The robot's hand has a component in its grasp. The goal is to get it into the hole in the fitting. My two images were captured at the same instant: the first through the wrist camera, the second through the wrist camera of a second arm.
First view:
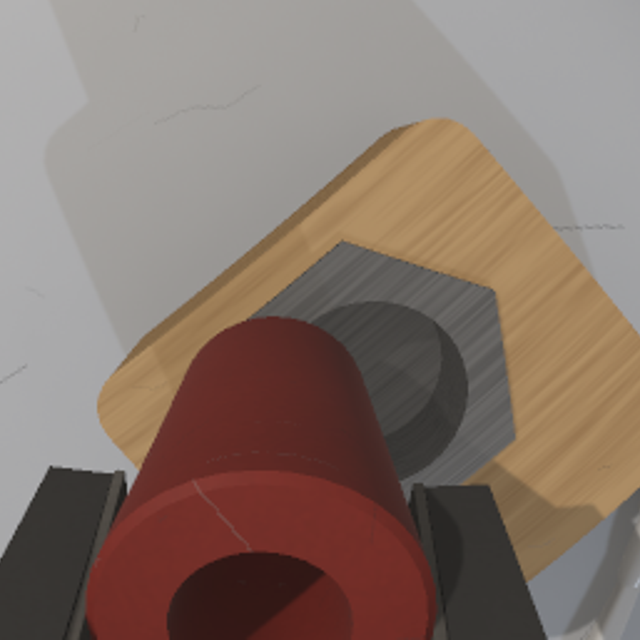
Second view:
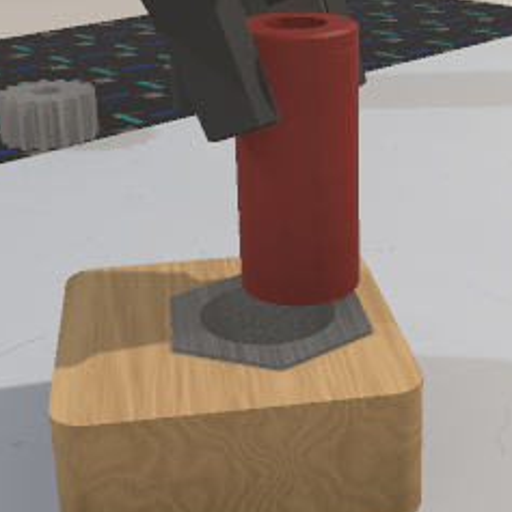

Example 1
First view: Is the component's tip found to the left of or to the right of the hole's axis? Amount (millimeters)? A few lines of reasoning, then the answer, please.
Tip at (273, 405), hole at (369, 397)
Gap along the axis ≈ 2.2 mm
Pushed straight in, it lands at (273, 401)
Its miss has a component of 96.1 px to the left
Scale that way ≈ 6.49 px/mm
Offset = 96.1 / 6.49 = 14.8 mm
So: left, 14.8 mm
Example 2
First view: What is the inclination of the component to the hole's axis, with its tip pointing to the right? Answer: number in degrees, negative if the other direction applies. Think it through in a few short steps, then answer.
Tip at (273, 405)
50 mm back along its center line: (264, 557)
If it were straight, that would be at (264, 557)
The difference has a component of 0.0 px to the right
At about 10.72 px/mm, that's 0.0 / 10.72 = 0.0 mm
Its tail end leans asin(0.0 / 50) = 0° that way
So: 0
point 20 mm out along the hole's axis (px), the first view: (385, 440)
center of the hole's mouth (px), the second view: (267, 312)
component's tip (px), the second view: (300, 280)
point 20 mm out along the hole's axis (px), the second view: (264, 232)
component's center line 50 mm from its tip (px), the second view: (295, 78)
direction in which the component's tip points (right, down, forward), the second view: [0.02, 0.94, 0.33]
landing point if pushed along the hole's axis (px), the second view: (300, 288)
